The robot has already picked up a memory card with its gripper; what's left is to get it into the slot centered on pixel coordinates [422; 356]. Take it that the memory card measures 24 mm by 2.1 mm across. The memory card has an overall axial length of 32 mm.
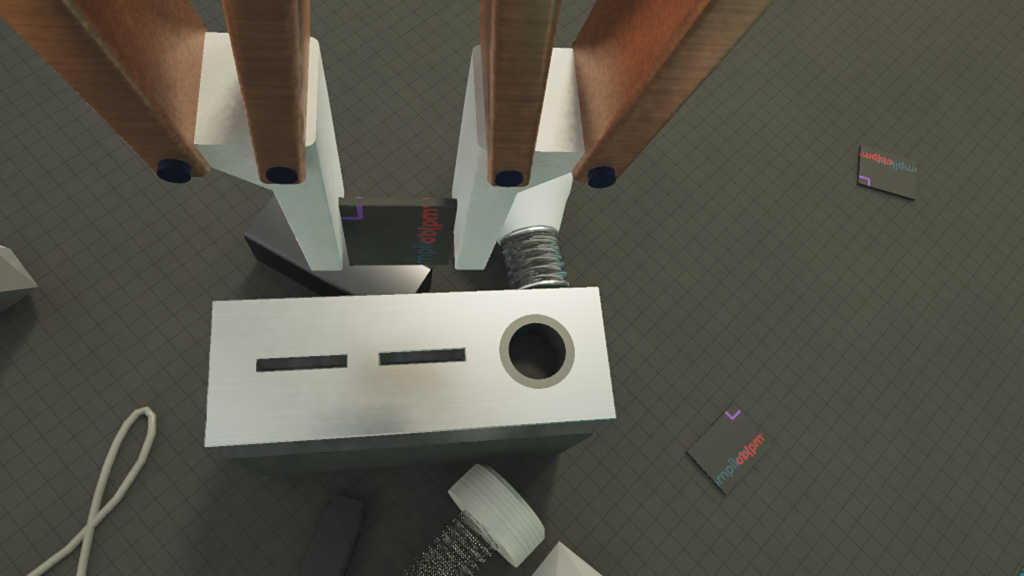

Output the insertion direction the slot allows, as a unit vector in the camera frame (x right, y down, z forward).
[-0.14, 0.34, 0.93]
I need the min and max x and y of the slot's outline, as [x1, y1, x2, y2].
[379, 348, 465, 365]
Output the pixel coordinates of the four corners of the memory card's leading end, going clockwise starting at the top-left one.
x=349, y=258, x=447, y=257, x=448, y=265, x=349, y=266
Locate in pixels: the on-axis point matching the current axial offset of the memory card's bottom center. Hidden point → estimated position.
x=425, y=312
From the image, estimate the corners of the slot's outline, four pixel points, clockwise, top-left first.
x=379, y=352, x=464, y=348, x=465, y=360, x=379, y=365
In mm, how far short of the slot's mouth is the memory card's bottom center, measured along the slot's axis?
Can't tell exactly when looking along the axis: roughly 31 to 54 mm. A side view would settle it.
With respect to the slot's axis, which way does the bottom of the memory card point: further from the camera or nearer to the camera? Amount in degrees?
nearer, 1°
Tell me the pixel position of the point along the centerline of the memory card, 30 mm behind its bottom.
x=398, y=206
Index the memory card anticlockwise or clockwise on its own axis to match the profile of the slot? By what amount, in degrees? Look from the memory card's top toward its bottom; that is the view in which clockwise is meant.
anticlockwise, 1°
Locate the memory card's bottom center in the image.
x=399, y=261
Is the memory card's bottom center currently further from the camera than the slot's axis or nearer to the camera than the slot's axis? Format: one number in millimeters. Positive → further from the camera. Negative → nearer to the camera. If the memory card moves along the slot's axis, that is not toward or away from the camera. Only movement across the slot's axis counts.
13.1
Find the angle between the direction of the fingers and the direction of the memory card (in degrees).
0°
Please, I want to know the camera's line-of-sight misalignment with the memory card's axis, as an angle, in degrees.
23°
